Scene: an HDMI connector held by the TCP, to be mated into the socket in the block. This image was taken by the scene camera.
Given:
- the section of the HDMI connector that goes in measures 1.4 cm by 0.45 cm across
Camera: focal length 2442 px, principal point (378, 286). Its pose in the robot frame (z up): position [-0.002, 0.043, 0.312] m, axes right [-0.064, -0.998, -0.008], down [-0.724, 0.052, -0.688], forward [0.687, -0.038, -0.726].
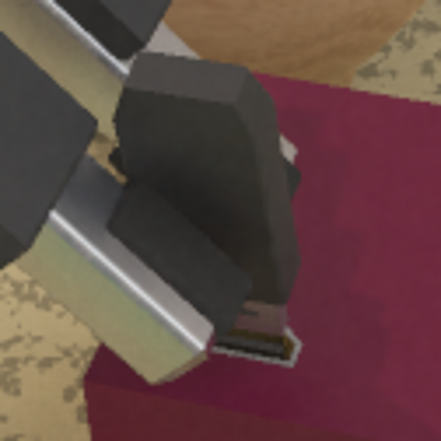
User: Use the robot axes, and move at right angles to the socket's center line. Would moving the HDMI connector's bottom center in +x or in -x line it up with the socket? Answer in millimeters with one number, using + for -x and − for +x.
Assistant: -3.2
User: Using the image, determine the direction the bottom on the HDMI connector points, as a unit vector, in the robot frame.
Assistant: [0.14, -0.07, -0.99]
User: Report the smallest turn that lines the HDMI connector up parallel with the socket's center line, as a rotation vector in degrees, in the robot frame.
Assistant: [4, 8, 0]
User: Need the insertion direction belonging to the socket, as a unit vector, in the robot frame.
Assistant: [0.00, 0.00, -1.00]
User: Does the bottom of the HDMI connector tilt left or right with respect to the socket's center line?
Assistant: right
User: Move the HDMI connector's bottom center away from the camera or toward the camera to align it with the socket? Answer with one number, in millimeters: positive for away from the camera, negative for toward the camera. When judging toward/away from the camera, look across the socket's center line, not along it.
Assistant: +3.2
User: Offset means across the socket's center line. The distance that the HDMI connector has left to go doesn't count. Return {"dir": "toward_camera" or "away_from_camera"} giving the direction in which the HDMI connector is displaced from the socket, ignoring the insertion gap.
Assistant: {"dir": "toward_camera"}
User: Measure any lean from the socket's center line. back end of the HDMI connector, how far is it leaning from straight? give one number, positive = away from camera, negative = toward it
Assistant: -7.7°
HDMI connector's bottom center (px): (236, 313)
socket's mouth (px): (242, 337)
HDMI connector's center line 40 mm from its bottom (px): (194, 118)
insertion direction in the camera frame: [0.01, 0.69, 0.73]
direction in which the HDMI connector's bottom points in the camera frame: [0.07, 0.58, 0.81]
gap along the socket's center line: 8.2 mm
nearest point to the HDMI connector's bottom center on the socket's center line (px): (239, 295)
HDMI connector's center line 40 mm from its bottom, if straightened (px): (219, 83)
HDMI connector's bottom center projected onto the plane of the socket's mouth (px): (239, 356)
